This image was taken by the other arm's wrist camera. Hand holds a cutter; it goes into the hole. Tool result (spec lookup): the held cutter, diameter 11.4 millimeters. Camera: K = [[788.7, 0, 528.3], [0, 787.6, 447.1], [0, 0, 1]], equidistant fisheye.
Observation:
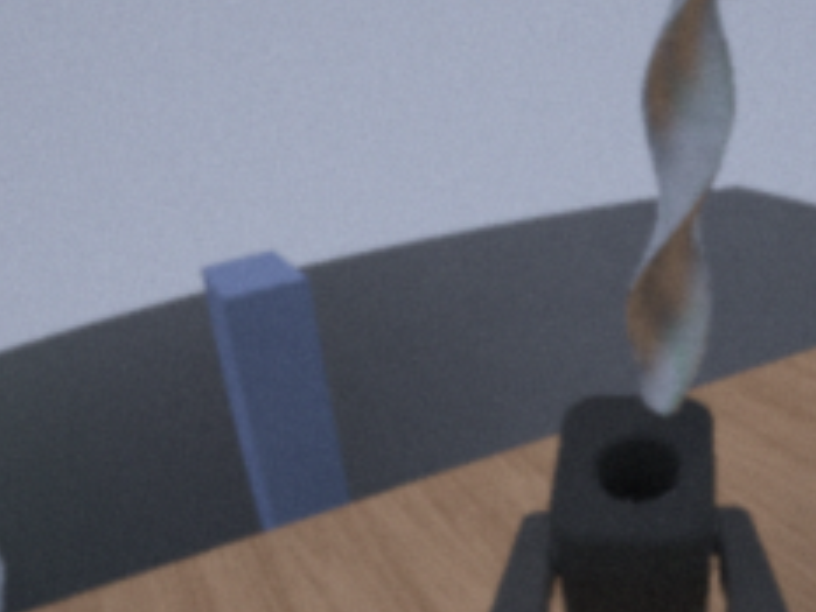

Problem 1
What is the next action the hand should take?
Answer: Tilt the cutter's tail end 8 deg to the left and 13 deg toward the viewer, pivoting on its leading end. Shift the cutter 3.2 mm to the left and 6.2 mm toward the viewer. Then slide it straight in.

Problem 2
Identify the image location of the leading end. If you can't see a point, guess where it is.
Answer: [658, 393]

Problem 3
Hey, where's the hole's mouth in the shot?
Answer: [638, 467]

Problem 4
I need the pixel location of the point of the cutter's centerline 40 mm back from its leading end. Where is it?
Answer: [688, 103]

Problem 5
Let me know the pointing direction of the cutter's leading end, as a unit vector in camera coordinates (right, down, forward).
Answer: [-0.02, 0.84, 0.54]

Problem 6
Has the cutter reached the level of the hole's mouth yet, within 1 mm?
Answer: No

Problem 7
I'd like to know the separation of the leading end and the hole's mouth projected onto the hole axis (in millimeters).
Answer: 8.2 mm

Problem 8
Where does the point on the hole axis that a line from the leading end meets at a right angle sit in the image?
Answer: [636, 425]

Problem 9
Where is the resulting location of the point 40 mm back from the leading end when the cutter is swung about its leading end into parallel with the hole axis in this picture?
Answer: [646, 121]

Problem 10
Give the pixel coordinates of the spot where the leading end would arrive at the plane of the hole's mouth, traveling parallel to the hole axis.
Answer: [659, 435]
